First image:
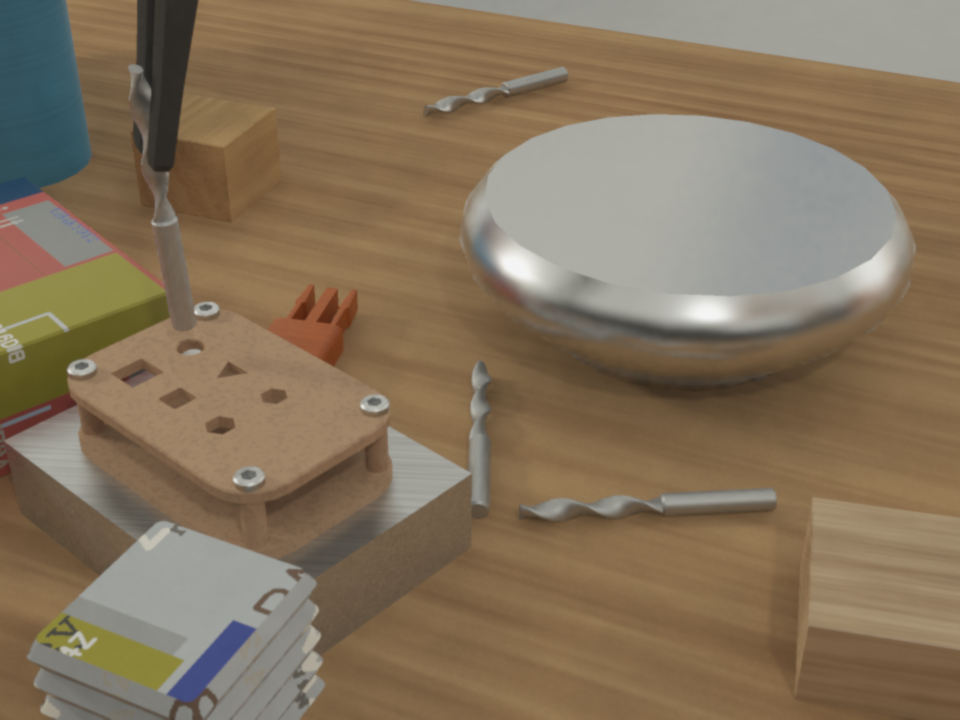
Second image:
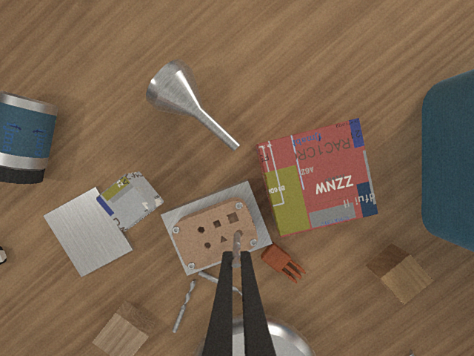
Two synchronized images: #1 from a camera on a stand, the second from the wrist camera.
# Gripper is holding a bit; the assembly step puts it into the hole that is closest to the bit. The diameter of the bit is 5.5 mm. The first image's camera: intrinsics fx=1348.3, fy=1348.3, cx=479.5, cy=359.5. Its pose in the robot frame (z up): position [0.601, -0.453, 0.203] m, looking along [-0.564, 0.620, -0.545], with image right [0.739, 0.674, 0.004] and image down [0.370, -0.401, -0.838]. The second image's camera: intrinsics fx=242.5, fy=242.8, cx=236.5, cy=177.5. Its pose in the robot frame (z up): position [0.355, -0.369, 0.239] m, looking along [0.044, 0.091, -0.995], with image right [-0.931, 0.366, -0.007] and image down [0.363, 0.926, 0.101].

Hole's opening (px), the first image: (190, 346)
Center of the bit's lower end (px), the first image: (184, 326)
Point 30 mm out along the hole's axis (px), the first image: (174, 228)
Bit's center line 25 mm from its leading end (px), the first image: (165, 226)
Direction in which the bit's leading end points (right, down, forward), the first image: [0.04, 0.83, 0.56]
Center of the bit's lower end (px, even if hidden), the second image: (237, 235)
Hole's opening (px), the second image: (239, 233)
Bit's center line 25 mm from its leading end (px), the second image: (236, 245)
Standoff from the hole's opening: 7 mm
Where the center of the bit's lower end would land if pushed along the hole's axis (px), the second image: (237, 232)
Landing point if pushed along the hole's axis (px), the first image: (188, 351)
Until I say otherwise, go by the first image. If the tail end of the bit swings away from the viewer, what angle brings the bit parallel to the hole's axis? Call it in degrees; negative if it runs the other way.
1
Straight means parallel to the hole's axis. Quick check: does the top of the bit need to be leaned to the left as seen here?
No.
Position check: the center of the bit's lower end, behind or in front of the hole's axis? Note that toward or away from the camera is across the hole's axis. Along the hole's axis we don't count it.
In front
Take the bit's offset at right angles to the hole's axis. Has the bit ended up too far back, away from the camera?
No
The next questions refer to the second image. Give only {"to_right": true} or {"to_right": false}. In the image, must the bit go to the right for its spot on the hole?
{"to_right": true}
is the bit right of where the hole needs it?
no
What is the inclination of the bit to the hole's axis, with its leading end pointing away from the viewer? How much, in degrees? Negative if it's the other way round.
3
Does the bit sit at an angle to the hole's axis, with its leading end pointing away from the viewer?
Yes
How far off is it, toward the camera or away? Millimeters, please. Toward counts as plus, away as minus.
+1 mm
